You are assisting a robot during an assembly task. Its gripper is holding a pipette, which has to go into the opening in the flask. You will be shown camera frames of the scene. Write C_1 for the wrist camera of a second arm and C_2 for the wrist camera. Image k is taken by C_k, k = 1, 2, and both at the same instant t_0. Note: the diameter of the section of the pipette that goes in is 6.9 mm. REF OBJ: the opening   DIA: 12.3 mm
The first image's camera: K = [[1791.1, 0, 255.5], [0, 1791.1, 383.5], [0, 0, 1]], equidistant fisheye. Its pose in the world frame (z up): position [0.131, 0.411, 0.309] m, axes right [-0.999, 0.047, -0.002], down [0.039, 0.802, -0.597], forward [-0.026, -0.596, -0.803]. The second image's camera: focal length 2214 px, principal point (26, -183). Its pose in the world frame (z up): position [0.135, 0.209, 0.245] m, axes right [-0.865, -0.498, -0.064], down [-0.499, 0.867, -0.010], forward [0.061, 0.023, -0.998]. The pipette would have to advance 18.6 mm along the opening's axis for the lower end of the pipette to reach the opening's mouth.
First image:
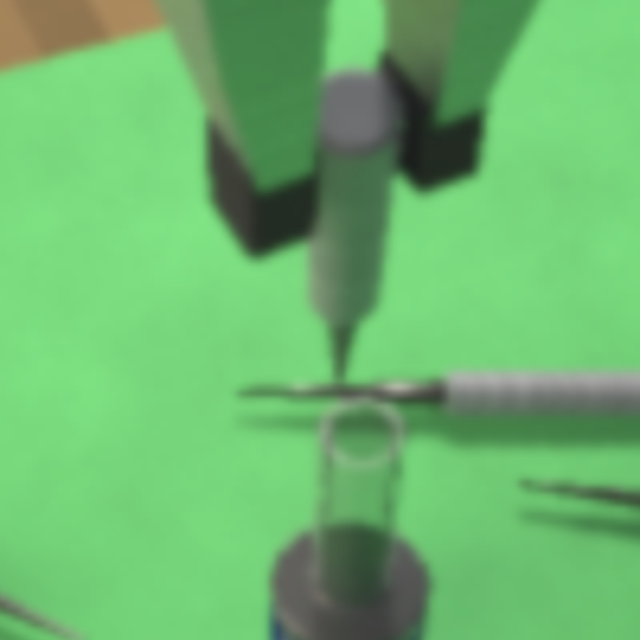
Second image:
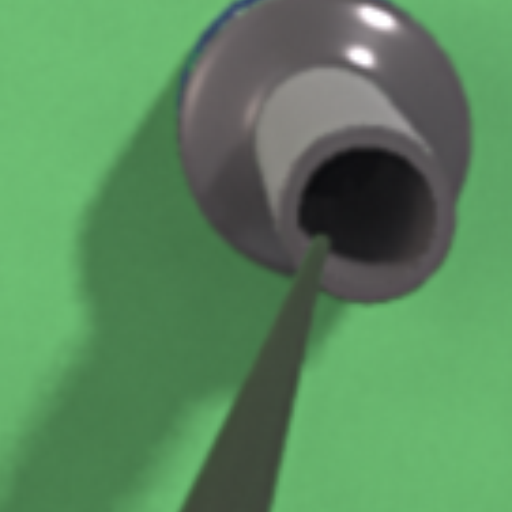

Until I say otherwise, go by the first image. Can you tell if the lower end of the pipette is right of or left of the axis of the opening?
left

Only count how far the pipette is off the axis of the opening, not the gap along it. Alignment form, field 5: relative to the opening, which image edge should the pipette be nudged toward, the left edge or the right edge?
Right edge

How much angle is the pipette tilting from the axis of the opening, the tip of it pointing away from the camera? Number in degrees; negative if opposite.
22

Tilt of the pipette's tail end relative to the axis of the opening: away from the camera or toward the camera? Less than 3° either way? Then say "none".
toward

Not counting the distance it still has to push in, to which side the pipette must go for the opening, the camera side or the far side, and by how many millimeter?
To the far side, 2.5 mm.
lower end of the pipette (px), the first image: (339, 379)
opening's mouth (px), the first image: (362, 432)
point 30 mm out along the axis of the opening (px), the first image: (370, 327)
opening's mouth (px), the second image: (367, 215)
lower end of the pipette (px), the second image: (321, 242)
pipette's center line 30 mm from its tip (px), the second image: (249, 448)
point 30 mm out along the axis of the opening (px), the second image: (402, 282)
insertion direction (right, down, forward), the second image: [0.06, 0.01, 1.00]
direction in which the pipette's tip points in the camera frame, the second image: [0.29, -0.29, 0.91]
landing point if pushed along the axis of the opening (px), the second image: (307, 204)
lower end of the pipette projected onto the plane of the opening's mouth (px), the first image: (335, 441)

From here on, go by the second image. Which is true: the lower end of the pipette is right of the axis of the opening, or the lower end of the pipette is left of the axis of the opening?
left

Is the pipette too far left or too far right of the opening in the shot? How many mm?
Left, 5.3 mm
